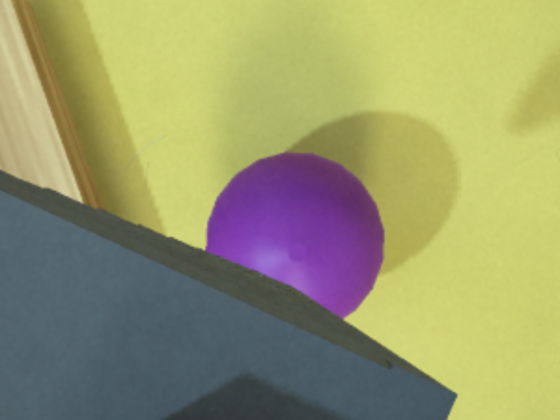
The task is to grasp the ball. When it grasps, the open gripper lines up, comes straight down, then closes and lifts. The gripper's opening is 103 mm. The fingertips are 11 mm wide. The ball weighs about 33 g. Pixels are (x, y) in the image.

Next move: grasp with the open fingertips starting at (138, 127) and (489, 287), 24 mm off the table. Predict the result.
It's held firmly, and lifts cleanly.
